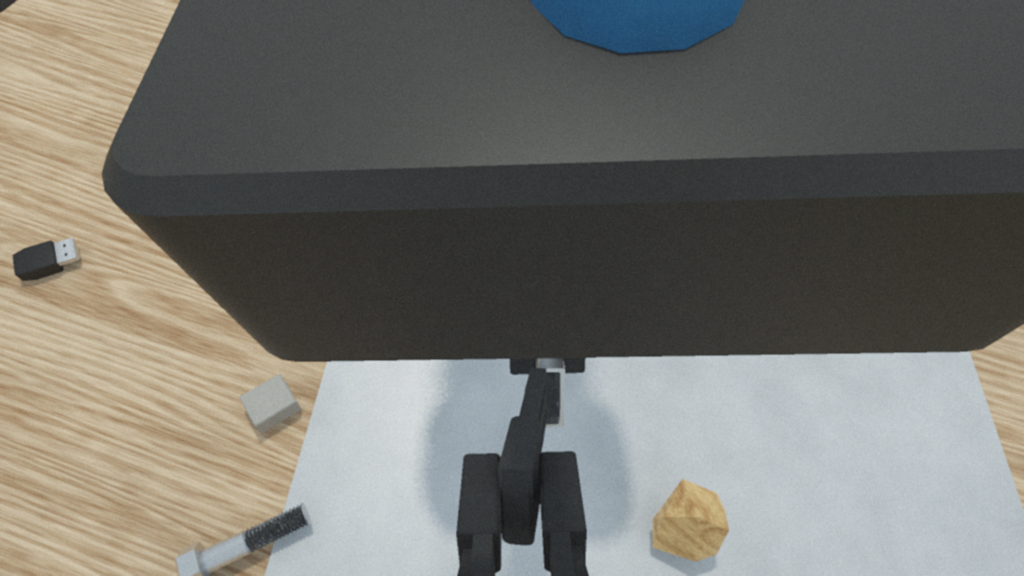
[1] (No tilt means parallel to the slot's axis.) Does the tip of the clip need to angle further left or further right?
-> Further left

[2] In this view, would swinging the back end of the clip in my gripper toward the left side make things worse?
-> Yes

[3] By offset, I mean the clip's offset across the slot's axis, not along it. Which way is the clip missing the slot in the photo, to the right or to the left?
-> It's missing it to the left.

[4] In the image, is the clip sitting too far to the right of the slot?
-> No

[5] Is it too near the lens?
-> Yes

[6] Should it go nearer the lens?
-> No

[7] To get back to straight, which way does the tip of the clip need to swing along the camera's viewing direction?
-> Toward the camera

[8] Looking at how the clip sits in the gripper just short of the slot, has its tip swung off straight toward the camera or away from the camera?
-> Its tip has swung 6.9° away from the camera.
